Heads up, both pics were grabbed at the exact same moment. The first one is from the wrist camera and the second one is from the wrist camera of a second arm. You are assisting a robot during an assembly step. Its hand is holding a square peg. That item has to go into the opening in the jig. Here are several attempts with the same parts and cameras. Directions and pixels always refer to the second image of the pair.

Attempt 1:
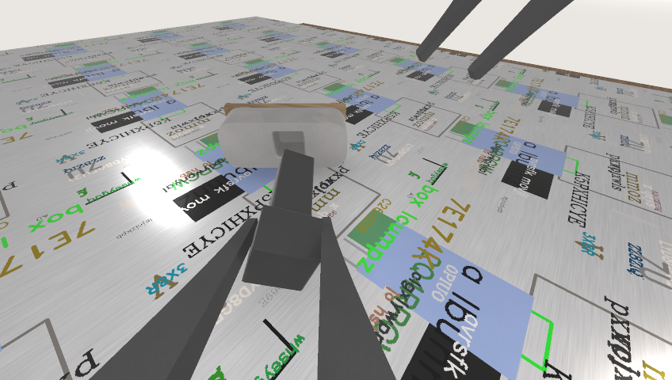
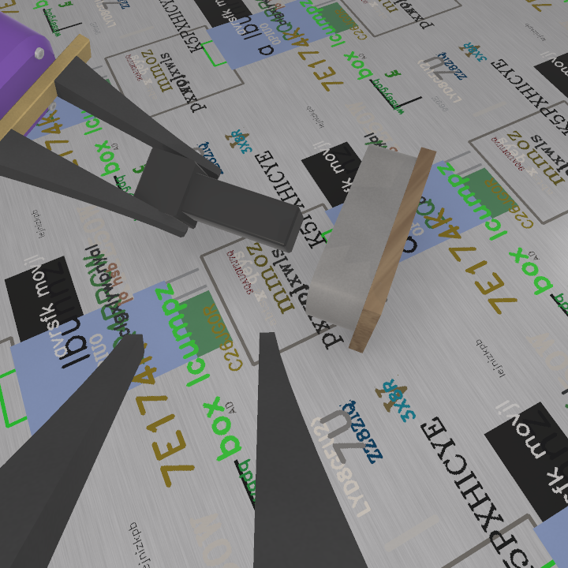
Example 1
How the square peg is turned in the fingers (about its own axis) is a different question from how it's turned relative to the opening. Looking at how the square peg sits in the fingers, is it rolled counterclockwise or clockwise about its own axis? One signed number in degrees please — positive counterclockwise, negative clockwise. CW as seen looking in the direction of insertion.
-22

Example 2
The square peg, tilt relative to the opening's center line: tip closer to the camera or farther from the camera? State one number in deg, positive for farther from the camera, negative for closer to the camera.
0

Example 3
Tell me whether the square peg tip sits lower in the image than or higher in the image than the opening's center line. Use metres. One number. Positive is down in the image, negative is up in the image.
+0.0063
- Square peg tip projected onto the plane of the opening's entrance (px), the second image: [332, 243]

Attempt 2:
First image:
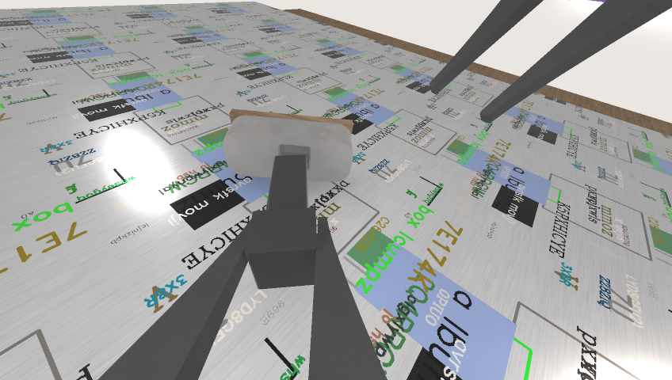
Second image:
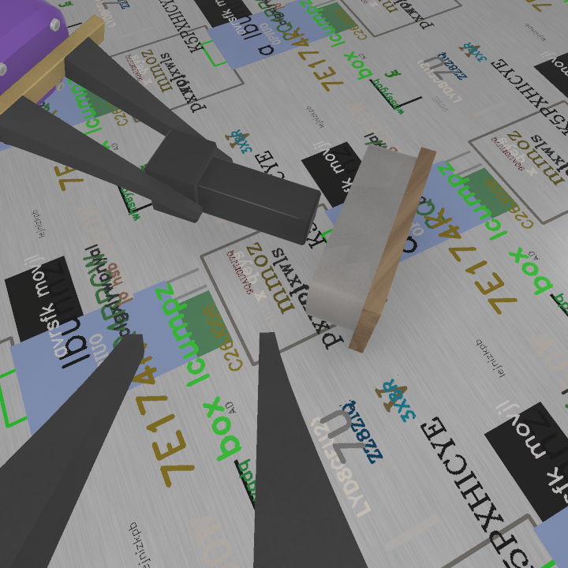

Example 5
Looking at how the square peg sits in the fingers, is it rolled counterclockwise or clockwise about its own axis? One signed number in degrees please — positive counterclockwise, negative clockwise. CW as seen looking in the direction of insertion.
0

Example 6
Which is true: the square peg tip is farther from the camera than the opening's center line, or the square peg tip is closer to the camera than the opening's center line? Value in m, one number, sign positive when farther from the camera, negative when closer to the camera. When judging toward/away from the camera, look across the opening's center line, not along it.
-0.0012

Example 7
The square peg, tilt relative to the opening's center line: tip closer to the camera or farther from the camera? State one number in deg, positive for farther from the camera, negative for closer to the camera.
+6

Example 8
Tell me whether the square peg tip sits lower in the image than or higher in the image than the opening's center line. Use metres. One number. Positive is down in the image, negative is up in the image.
-0.0017
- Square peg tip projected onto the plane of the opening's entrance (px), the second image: [338, 227]
